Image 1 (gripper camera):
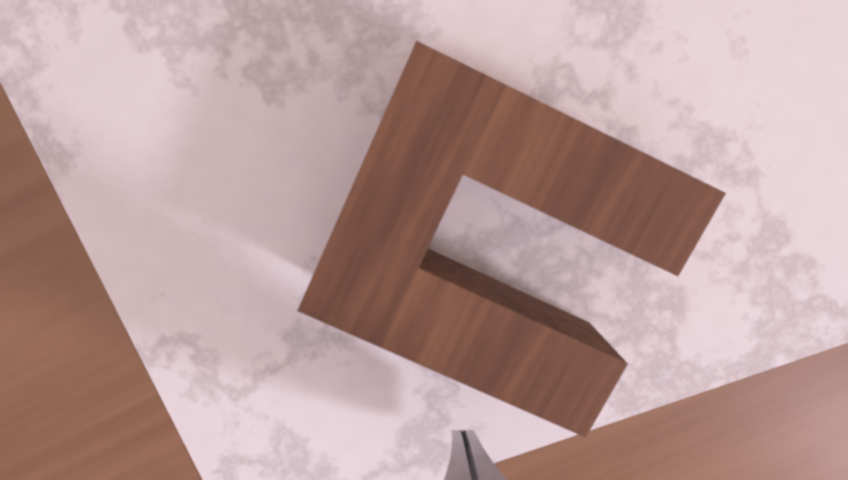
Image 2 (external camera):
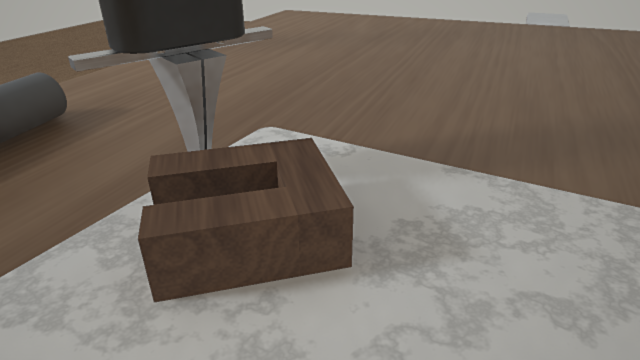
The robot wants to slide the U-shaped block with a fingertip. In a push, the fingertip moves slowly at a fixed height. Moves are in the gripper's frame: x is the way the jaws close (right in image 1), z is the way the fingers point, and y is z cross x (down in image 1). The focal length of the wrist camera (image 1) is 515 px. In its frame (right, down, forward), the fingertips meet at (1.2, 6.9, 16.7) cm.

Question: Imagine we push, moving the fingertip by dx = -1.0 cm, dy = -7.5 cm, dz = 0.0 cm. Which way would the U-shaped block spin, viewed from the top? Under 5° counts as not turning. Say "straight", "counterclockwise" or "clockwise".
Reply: clockwise

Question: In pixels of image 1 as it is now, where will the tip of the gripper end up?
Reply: (432, 223)

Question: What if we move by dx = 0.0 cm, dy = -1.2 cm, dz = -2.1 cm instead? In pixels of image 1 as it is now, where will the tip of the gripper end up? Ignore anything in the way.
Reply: (468, 458)

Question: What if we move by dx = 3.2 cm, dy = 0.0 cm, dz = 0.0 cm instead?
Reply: (560, 452)
